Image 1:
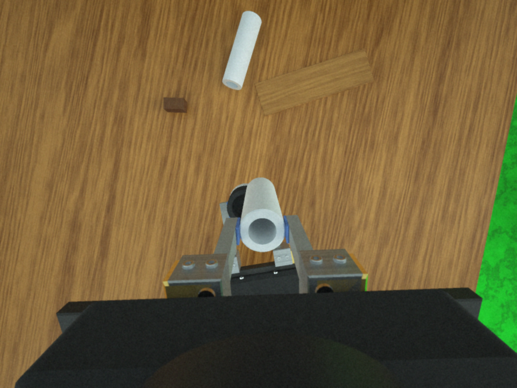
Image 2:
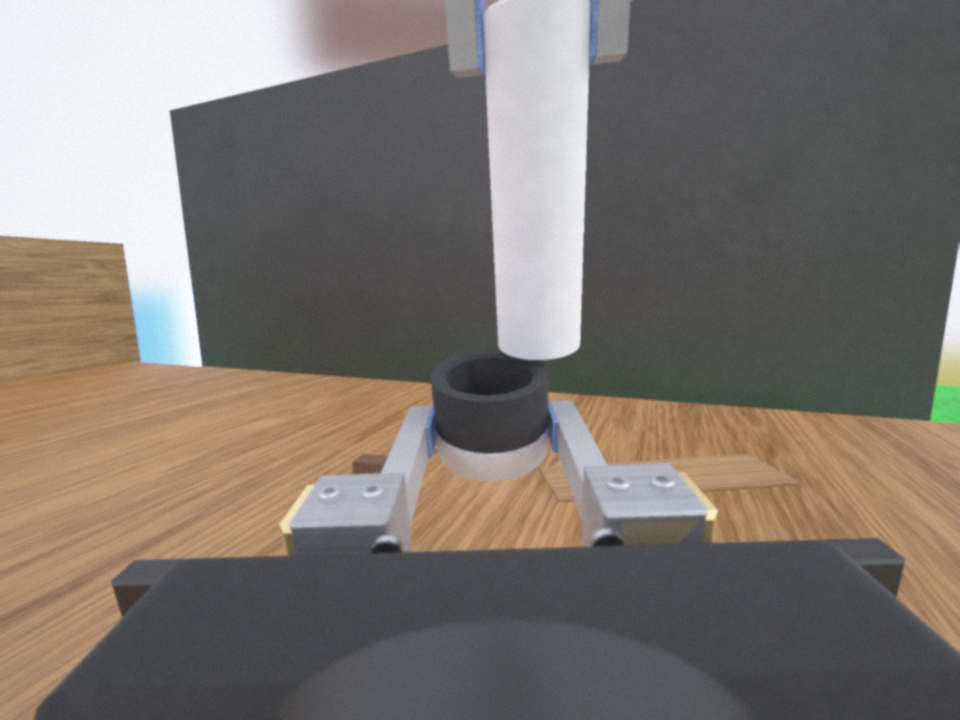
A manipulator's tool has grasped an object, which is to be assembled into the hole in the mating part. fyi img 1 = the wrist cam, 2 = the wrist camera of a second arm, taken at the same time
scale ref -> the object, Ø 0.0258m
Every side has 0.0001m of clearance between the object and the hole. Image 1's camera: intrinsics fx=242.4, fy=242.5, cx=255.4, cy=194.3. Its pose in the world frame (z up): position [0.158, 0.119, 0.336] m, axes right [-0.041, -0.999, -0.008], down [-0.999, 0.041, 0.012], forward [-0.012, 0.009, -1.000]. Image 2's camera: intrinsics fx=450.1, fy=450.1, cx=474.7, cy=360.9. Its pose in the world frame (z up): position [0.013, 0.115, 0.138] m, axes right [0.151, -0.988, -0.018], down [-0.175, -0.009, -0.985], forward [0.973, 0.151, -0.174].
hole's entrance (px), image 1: x=245, y=208
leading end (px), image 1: x=260, y=191
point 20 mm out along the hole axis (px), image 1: x=244, y=215
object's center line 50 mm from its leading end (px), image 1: x=261, y=209
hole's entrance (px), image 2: x=489, y=372
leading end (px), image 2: x=538, y=343
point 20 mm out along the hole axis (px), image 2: x=486, y=308
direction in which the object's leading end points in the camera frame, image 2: [0.07, 0.91, 0.41]
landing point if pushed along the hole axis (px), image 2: x=538, y=351
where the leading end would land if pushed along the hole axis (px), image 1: x=260, y=190

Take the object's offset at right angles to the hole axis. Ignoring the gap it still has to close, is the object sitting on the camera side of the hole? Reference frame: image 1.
Yes

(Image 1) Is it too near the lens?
Yes

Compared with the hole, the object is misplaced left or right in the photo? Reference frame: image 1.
Right

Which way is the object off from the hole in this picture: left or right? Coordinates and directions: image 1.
right

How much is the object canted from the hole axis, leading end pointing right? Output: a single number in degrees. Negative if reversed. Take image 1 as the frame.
+0.8

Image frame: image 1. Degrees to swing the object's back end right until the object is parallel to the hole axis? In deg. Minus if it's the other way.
+0.8

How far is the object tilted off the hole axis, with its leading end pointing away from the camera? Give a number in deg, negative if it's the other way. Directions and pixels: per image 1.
0.0

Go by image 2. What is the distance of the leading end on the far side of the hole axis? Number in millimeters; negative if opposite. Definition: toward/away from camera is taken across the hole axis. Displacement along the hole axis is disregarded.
+15.0
